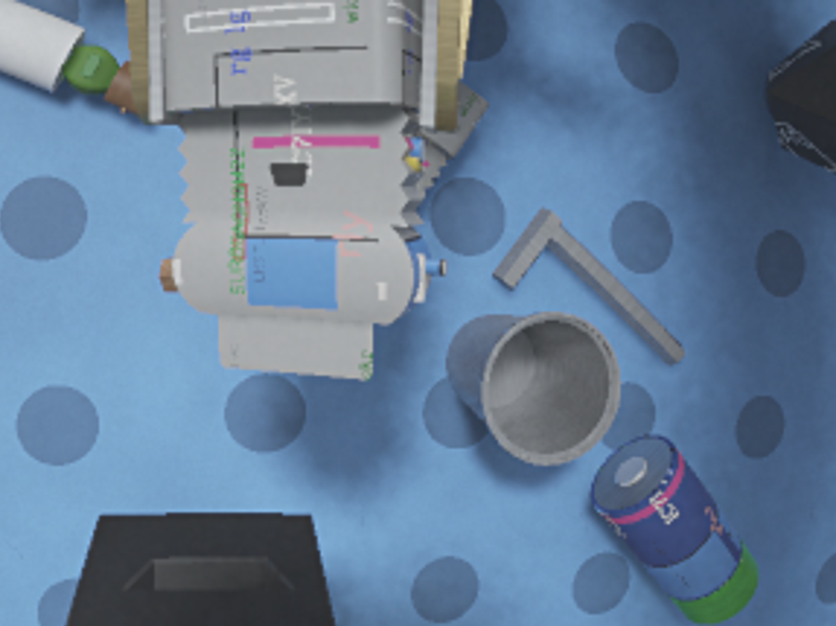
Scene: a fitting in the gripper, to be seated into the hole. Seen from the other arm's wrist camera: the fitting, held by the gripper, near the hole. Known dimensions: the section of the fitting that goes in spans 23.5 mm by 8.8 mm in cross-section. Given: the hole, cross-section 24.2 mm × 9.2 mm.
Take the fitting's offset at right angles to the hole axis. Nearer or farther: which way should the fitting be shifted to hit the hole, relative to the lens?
Nearer
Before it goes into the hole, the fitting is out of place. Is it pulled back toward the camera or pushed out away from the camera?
Pushed out
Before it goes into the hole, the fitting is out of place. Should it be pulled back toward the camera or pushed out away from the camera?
Pulled back
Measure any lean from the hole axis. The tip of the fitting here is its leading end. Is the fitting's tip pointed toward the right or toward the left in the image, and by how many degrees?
Toward the right, 2°
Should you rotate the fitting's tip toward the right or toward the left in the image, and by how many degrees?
Toward the left, 2°
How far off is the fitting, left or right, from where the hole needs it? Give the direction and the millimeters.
13.6 mm right
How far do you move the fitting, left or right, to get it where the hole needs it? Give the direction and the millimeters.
13.6 mm left
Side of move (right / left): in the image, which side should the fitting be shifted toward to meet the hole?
Left
